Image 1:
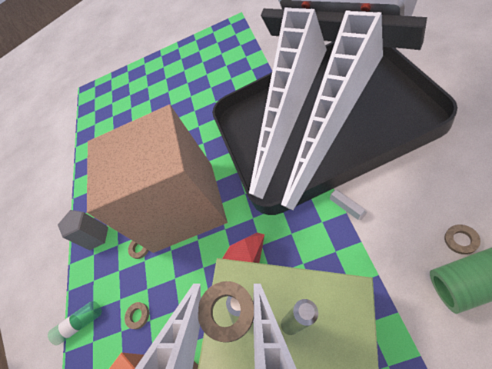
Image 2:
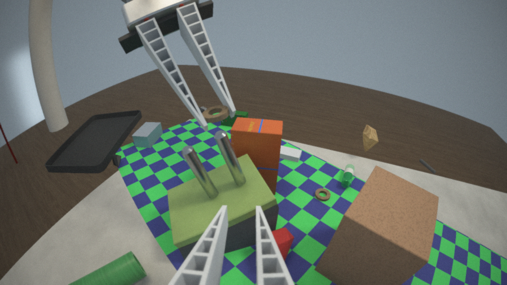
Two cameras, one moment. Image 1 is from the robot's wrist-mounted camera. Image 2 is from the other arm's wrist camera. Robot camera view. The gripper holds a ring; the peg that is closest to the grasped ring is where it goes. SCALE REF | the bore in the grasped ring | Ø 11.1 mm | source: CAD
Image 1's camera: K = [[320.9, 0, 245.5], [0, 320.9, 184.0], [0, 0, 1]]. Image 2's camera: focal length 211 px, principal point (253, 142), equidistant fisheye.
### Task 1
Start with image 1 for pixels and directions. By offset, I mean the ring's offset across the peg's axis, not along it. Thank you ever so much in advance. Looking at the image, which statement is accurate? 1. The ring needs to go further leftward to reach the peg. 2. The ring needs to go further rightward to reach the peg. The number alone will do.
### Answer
2

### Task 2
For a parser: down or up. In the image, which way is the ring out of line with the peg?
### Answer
down

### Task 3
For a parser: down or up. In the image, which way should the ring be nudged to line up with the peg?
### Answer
up

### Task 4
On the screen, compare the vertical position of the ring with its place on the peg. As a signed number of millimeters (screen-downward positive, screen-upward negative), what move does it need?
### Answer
-5 mm

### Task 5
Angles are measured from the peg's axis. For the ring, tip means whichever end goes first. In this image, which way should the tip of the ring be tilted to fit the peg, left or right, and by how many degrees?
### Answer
Left, 6.5 degrees
